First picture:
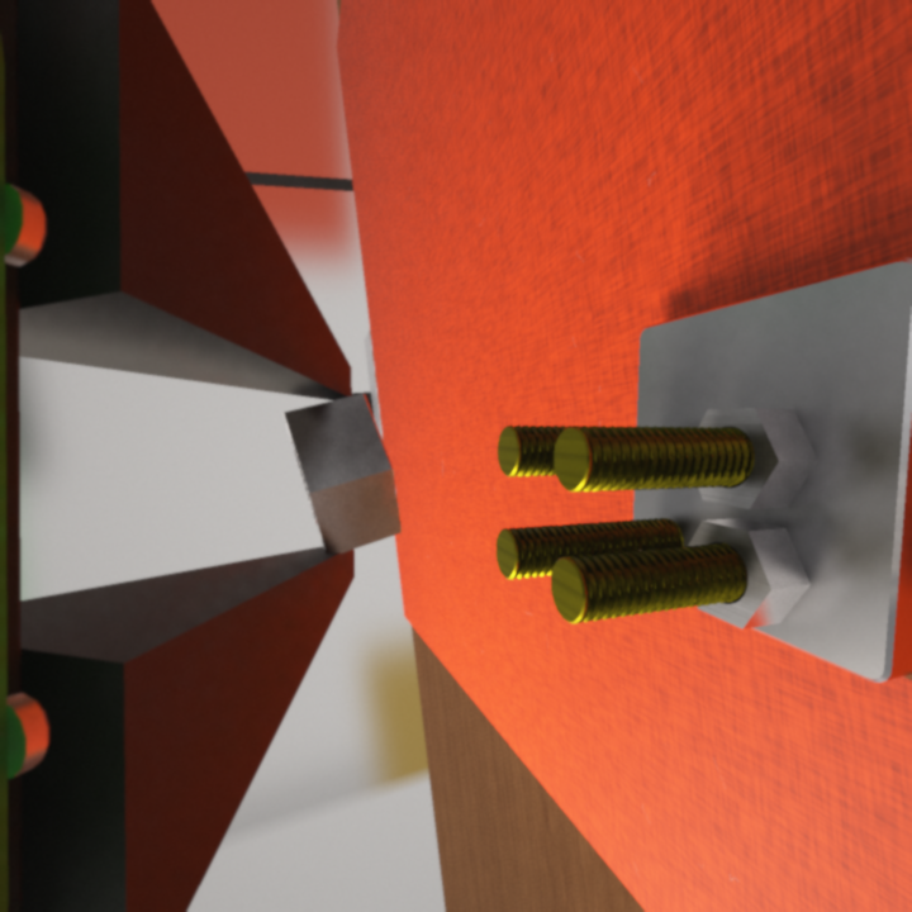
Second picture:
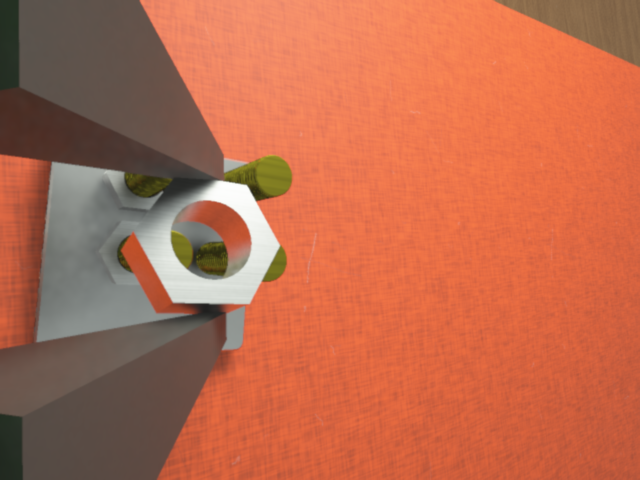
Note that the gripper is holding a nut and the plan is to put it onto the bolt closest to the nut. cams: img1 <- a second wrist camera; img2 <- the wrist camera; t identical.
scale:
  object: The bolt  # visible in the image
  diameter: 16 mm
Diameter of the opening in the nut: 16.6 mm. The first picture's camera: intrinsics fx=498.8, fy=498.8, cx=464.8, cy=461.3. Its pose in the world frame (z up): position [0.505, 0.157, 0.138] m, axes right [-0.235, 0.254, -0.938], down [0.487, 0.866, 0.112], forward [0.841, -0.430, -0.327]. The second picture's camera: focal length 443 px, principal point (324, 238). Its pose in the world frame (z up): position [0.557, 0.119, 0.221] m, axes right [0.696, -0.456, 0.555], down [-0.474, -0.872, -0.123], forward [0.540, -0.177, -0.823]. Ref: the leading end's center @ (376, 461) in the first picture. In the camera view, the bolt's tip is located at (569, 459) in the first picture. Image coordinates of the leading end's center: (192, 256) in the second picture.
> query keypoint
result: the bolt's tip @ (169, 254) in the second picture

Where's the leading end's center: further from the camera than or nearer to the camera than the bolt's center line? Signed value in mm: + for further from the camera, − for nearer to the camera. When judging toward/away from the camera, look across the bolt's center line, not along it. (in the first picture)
-6.5
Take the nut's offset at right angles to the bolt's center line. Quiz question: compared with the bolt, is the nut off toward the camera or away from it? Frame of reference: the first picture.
Toward it
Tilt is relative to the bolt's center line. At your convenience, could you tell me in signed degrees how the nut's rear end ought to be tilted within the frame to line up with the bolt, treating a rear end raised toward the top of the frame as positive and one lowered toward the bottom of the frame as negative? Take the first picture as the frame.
+15°
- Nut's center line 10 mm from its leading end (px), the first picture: (323, 476)
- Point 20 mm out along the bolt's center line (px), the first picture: (490, 460)
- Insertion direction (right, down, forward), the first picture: [0.94, -0.01, 0.34]
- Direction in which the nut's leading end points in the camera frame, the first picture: [0.91, -0.28, 0.32]
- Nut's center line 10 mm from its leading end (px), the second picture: (207, 244)
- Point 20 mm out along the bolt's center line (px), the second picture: (187, 254)
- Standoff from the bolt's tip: 46.1 mm
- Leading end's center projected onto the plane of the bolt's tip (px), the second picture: (147, 254)
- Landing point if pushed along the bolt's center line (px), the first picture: (585, 458)
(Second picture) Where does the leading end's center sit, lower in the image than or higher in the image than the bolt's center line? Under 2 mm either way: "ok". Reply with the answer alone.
ok
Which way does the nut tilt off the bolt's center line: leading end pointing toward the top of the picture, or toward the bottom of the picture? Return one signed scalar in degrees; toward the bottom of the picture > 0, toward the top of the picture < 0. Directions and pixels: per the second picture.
15
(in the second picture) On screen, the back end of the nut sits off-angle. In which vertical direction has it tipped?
Up
